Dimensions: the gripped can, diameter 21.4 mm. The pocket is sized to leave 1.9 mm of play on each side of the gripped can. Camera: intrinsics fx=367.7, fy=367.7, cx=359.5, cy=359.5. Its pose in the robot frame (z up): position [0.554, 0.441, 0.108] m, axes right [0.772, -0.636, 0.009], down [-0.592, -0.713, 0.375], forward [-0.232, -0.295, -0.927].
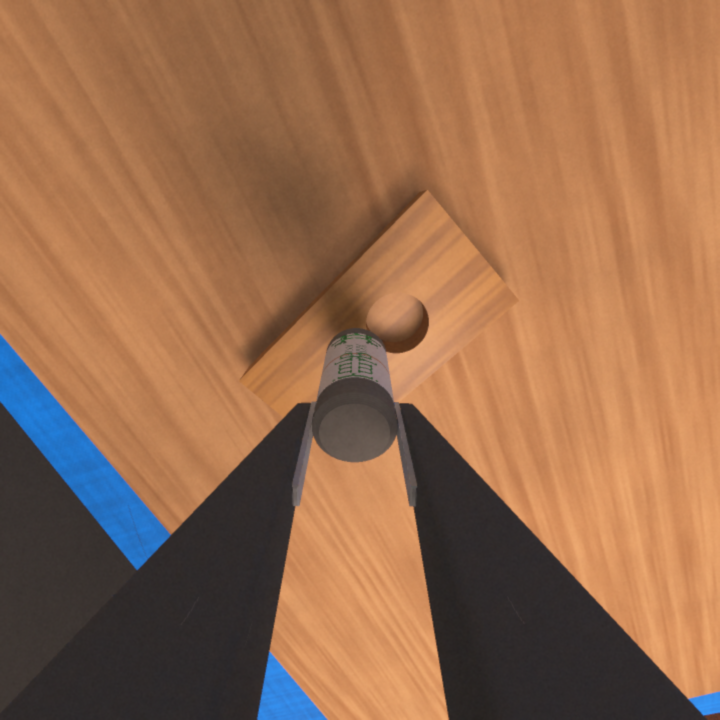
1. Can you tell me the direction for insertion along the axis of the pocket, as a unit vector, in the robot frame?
[0.00, 0.00, -1.00]

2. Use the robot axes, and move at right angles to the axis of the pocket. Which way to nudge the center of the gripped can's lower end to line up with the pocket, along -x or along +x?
+x

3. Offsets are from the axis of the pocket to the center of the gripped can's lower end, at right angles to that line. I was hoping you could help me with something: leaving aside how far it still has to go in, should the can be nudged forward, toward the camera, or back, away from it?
forward

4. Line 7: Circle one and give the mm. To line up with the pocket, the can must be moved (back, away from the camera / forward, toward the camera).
Forward, toward the camera, 3 mm

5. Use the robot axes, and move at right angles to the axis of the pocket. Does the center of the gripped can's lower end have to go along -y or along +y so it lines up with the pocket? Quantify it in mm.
-y, 6 mm

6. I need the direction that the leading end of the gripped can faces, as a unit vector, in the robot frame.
[0.05, 0.04, -1.00]

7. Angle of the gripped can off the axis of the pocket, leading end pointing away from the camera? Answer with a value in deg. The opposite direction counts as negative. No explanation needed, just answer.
-3

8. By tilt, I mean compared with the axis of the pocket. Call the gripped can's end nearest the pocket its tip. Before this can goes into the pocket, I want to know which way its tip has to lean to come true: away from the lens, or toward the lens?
Away from the lens

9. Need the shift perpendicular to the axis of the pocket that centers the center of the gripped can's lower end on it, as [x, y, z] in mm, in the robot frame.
[16.4, -5.9, 0.0]
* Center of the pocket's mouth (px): (397, 324)
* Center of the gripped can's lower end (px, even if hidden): (356, 353)
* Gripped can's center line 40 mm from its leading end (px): (354, 418)
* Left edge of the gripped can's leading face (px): (332, 357)
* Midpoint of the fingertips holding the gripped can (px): (355, 409)
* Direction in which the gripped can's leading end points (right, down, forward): [0.00, -0.43, 0.90]
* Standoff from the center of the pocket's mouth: 18 mm
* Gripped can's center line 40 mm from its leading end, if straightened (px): (356, 409)
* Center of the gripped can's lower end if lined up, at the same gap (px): (402, 338)
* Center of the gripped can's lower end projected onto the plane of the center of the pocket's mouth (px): (356, 338)
